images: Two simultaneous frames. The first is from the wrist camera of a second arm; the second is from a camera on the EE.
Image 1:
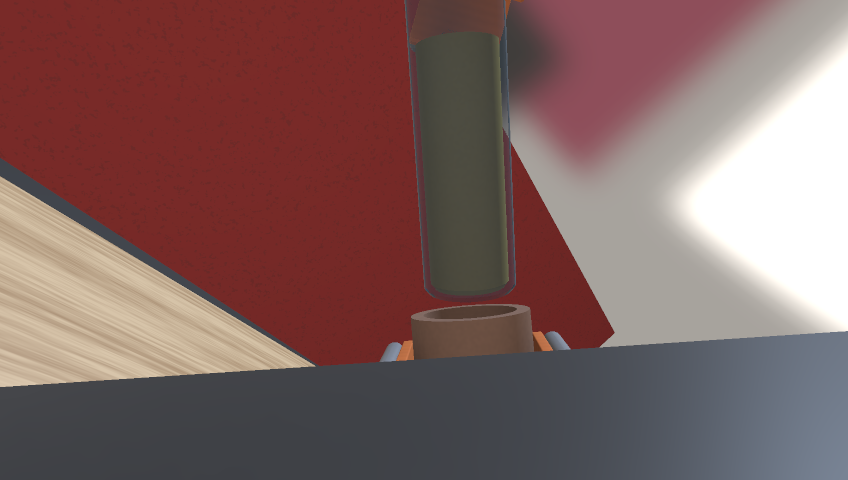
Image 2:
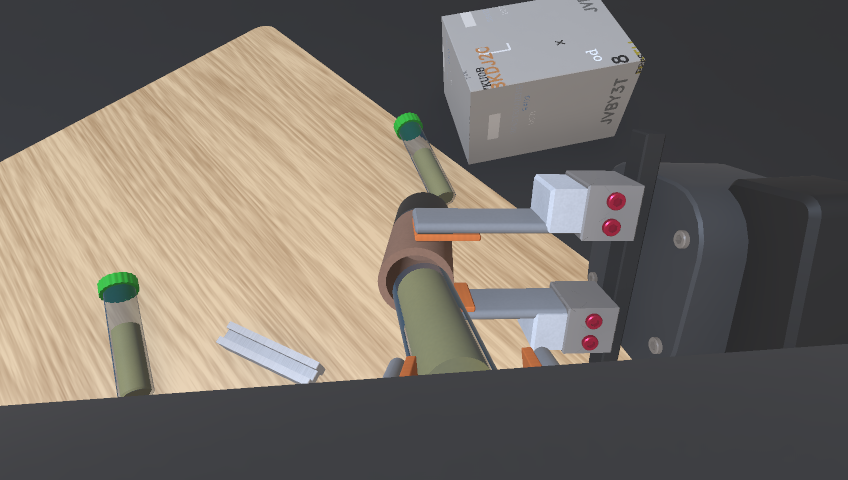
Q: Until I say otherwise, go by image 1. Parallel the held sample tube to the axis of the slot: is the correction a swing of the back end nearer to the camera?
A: no
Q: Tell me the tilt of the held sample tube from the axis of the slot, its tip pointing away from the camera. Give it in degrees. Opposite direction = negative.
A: 11.8
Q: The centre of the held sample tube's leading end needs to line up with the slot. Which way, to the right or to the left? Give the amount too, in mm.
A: 0.4 mm left
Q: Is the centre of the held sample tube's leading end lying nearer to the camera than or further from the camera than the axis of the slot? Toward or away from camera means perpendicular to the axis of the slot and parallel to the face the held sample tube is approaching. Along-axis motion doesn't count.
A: nearer
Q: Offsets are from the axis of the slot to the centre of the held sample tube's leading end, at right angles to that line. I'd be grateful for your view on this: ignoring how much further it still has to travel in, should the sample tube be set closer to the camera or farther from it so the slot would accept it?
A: farther
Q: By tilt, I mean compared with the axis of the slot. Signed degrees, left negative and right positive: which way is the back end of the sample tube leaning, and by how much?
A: +1.8°
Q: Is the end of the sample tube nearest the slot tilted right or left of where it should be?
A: left
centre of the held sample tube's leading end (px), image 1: [470, 289]
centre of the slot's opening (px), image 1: [469, 311]
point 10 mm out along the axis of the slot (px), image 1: [465, 258]
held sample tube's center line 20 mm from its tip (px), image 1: [464, 179]
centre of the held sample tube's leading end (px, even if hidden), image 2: [421, 288]
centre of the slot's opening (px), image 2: [415, 282]
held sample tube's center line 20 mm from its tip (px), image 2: [435, 326]
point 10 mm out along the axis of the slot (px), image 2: [413, 300]
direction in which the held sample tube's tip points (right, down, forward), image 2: [-0.18, -0.32, 0.93]
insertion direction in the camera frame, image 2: [0.02, -0.35, 0.94]
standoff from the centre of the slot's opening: 4.2 mm
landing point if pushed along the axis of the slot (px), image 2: [422, 281]
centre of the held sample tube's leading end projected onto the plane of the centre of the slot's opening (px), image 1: [472, 312]
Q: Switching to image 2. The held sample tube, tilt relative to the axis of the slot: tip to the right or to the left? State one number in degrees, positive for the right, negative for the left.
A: -11.6
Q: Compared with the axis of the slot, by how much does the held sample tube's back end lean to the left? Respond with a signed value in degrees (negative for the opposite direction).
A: -11.6
